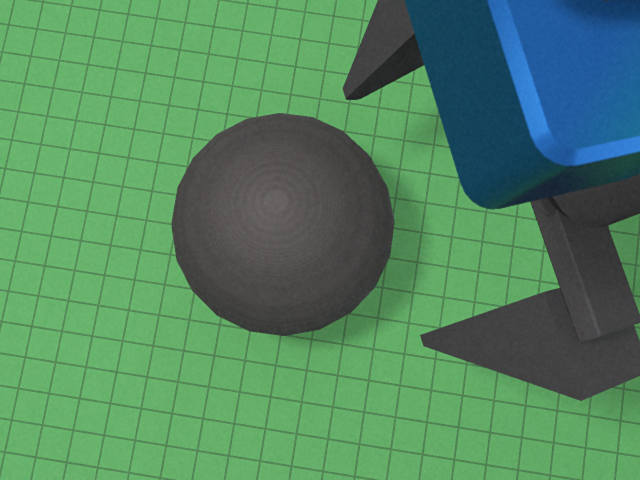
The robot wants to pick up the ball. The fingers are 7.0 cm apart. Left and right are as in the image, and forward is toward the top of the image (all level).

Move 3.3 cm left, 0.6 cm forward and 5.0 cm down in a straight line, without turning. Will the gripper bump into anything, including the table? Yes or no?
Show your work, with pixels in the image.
Path of the gripper's tip: (387, 213) to (281, 226)
Height above the table: 6.3 cm to 1.4 cm
After 3.0 cm, a finger hits the ball at (293, 117).
Answer: Yes
